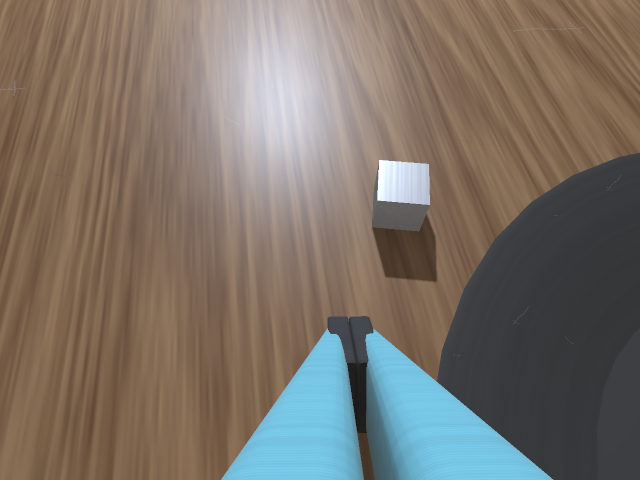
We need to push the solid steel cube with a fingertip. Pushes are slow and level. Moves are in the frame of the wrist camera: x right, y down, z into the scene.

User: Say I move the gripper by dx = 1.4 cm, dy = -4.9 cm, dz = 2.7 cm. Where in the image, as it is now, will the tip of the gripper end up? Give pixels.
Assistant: [378, 208]

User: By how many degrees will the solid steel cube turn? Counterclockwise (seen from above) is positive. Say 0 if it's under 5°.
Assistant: -21
